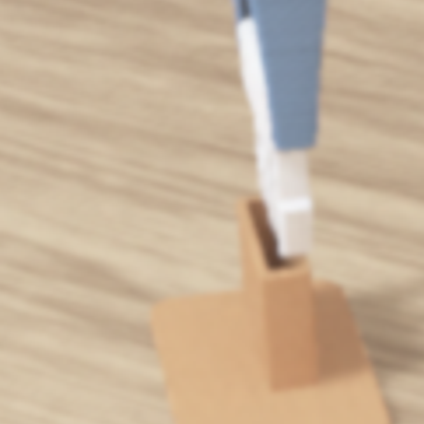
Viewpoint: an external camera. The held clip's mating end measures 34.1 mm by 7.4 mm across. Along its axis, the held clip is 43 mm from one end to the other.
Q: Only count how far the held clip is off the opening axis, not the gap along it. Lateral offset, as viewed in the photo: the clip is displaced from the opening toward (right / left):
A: Right
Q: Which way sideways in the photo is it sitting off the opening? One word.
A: right
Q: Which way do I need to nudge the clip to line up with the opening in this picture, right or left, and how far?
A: Left, 3.6 mm
